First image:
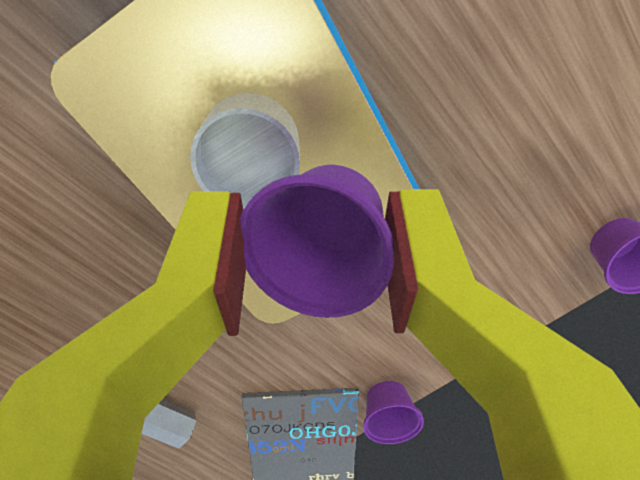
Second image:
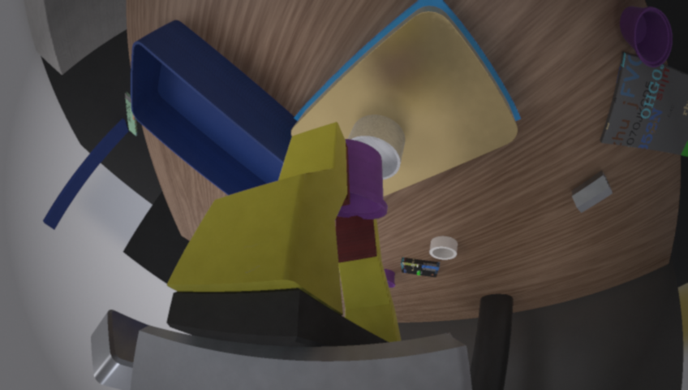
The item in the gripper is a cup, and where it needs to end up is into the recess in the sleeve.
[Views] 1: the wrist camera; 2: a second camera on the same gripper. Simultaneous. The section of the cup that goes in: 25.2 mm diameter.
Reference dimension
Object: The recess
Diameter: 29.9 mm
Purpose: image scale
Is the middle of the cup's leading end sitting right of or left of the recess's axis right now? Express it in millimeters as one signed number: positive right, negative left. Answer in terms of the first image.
25.2

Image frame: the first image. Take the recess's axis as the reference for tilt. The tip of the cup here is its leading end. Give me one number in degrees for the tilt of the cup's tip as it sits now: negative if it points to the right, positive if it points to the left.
-18°

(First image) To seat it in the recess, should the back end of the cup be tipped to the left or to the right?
right

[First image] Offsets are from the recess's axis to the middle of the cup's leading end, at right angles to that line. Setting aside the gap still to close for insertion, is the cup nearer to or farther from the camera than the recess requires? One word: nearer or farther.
farther
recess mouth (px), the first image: [245, 163]
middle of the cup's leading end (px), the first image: [334, 210]
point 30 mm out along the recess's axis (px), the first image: [234, 207]
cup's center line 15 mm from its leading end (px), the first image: [320, 238]
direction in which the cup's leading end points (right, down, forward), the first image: [0.25, -0.49, 0.83]
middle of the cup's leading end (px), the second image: [351, 155]
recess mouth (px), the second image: [370, 159]
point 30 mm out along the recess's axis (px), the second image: [355, 202]
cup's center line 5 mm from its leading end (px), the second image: [349, 166]
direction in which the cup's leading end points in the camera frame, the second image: [0.20, -0.93, 0.32]
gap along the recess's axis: 25.1 mm
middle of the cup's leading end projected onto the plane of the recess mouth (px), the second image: [366, 121]
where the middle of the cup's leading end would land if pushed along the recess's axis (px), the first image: [327, 174]
